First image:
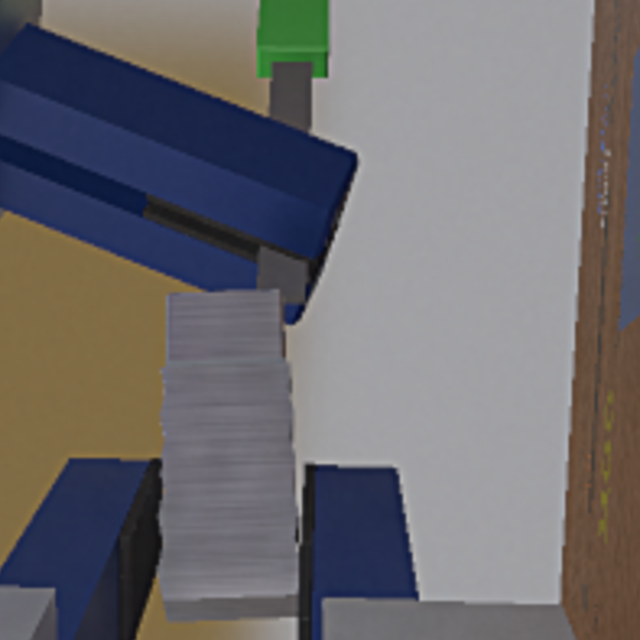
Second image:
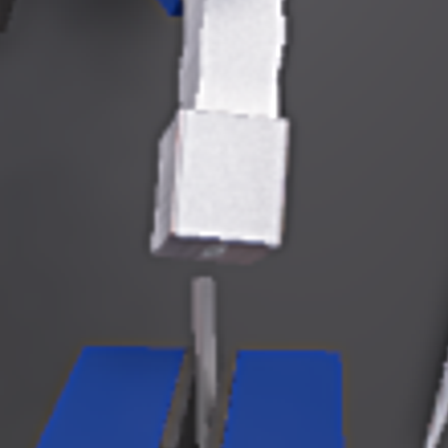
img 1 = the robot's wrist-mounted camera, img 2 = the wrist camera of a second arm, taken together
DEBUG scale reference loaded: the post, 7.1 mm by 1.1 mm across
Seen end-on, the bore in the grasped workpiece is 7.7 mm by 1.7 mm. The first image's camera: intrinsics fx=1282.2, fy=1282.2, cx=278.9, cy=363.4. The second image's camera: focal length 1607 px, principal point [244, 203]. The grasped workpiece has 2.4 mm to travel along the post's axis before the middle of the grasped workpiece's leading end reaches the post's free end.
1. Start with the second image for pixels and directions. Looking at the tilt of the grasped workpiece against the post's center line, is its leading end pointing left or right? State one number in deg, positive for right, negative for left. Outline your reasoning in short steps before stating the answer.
Leading end at [213, 251]
20 mm back along its center line: [229, 49]
If it were straight, that would be at [206, 44]
The difference has a component of 23.1 px right
At about 10.28 px/mm, that's 23.1 / 10.28 = 2.2 mm
Its rear end leans asin(2.2 / 20) = 6° that way, so its leading end points left
Final answer: -6

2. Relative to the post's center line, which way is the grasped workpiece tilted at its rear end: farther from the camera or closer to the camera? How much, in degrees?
Farther, 5 degrees

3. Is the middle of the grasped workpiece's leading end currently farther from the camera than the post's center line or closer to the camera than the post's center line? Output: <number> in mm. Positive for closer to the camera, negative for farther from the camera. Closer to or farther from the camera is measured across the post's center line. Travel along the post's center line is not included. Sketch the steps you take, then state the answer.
The second image: leading end at [213, 251], post at [202, 278]
The first image: leading end at [226, 311], post at [280, 300]
Let g be the gap along the axis, d the offset away from the second image's camera, and s the offset to the right in the second image
s ≈ 1.2 mm
In the second image it looks 2.5 mm out along the axis: 1.0 g - 0.02 d = 2.5
In the first image it looks -7.8 mm across the axis (right is positive): 1.0 d - 0.09 s = -7.8
Solving: g = 2.3 mm, d = -7.7 mm
Final answer: +7.7

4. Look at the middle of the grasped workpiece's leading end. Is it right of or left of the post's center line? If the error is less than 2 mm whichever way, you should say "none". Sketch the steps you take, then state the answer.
Leading end at [213, 251], post at [202, 278]
Gap along the axis ≈ 2.4 mm
Pushed straight on, it lands at [214, 276]
Its miss has a component of 12.5 px right
Scale that way ≈ 10.19 px/mm
Offset = 12.5 / 10.19 = 1.2 mm
Final answer: none
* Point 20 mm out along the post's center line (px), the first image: [275, 407]
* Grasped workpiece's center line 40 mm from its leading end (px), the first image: [230, 568]
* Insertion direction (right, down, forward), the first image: [0.04, -0.75, 0.66]
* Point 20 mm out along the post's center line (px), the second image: [195, 81]
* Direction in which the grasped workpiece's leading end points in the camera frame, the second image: [-0.07, 0.99, -0.16]
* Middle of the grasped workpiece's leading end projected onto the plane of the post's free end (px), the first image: [227, 299]

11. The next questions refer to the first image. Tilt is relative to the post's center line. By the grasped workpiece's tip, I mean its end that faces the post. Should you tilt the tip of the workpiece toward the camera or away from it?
away

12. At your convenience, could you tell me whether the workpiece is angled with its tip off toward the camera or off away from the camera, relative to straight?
Toward

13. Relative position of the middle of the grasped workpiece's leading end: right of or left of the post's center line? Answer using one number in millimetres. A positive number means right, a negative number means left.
-7.7

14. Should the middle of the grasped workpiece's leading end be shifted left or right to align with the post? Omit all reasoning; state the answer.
Right
